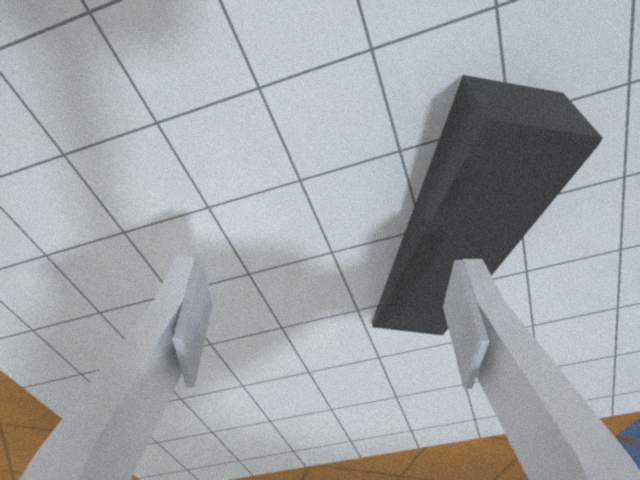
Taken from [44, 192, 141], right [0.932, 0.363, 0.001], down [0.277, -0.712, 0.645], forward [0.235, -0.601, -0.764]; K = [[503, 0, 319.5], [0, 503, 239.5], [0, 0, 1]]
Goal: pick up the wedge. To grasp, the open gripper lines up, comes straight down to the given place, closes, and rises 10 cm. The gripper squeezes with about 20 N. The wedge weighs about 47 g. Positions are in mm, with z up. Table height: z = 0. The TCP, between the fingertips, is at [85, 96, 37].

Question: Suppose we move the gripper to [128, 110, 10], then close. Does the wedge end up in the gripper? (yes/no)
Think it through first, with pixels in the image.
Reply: Open fingertips: [358, 229] and [566, 231]
Their height above the table: 10 mm
Way in: clear.
The fingers overlap it by 10 mm from their tips.
Width at the pads: 34 mm
Once gripped, the pads press on it about 5° from head-on.
Weight: about 47 g
Center of mass: [470, 211], 7 mm horizontally from the middle of where it's gripped
The pads can hold that.
Answer: yes

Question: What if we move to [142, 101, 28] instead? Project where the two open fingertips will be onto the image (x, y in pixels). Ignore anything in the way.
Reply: [391, 298] and [604, 300]
